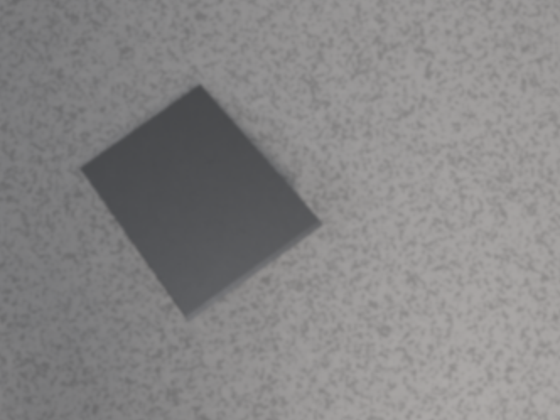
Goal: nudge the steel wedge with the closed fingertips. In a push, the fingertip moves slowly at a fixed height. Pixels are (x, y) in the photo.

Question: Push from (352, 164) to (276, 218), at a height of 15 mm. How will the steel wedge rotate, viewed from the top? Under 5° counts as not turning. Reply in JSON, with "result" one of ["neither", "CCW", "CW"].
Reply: {"result": "CW"}
